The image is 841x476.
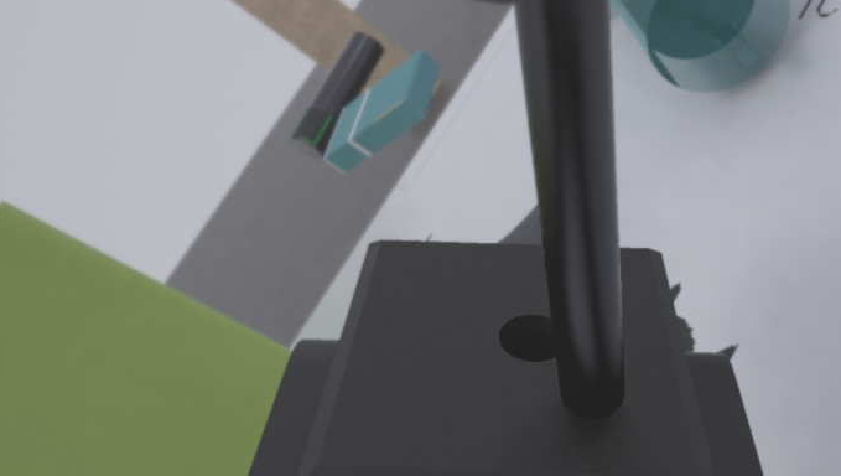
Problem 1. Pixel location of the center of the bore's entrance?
(533, 337)

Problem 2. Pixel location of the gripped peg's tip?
(593, 396)

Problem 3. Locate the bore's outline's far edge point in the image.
(536, 314)

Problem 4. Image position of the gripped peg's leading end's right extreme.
(616, 397)

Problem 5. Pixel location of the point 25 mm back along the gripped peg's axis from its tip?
(565, 51)

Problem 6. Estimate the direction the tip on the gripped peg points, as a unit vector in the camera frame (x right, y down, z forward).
[0.11, 0.78, 0.62]

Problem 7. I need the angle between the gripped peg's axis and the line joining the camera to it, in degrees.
36°

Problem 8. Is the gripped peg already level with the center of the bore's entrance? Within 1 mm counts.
yes

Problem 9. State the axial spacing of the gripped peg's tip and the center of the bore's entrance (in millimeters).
0.4 mm

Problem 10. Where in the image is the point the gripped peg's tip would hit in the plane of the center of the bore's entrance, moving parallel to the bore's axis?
(592, 401)

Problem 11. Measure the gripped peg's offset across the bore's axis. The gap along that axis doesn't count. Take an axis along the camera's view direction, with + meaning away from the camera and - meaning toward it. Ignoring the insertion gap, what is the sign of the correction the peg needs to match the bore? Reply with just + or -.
+

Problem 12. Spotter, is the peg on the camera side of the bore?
Yes

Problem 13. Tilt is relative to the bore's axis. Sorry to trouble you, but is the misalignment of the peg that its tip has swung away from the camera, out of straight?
Yes

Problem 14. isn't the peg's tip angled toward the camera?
no

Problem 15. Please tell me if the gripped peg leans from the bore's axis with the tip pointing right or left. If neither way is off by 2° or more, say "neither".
right

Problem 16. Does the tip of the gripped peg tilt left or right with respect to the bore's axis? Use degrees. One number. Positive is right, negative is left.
7
